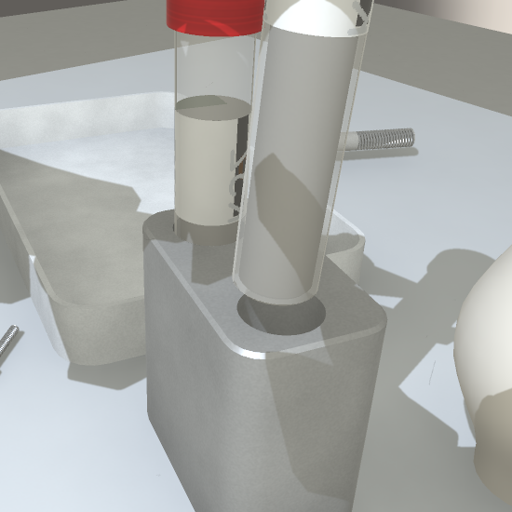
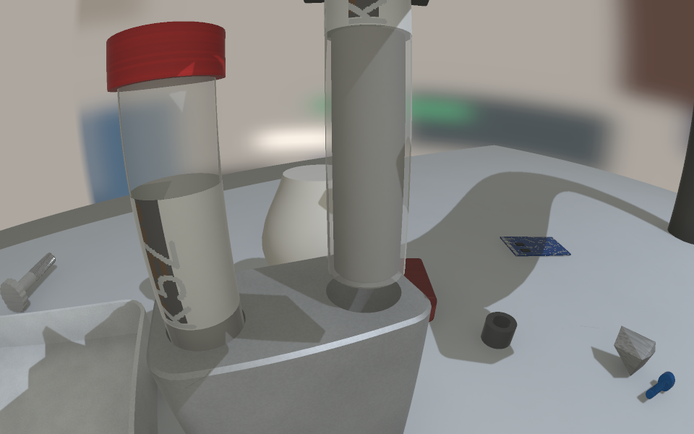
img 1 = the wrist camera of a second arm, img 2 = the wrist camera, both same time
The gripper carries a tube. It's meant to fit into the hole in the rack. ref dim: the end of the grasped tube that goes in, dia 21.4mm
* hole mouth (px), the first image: (281, 309)
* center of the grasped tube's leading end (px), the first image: (274, 284)
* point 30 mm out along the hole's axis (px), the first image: (291, 202)
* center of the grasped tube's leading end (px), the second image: (366, 271)
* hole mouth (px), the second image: (363, 289)
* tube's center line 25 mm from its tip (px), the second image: (368, 183)
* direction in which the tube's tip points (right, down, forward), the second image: [0.01, 0.95, 0.31]
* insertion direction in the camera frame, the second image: [-0.01, 0.93, 0.37]
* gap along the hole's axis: 7.7 mm
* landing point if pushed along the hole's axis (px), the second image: (365, 294)
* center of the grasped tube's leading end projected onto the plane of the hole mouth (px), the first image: (272, 309)

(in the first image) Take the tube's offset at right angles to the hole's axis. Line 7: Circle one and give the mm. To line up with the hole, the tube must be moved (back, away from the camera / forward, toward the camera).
Back, away from the camera, 0.7 mm

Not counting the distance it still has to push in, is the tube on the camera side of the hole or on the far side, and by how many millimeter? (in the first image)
On the camera side, 0.7 mm.

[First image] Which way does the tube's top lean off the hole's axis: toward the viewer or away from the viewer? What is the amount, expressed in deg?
away, 1°

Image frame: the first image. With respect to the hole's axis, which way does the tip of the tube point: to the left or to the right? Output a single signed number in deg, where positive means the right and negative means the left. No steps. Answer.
-3

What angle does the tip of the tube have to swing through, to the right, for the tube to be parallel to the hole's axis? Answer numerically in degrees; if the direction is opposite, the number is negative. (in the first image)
3

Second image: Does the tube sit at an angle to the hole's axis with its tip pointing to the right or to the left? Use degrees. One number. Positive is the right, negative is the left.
1

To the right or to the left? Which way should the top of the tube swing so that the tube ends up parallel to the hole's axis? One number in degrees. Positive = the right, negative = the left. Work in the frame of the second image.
1

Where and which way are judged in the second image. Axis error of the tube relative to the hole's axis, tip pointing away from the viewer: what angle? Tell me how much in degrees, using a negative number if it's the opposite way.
-4
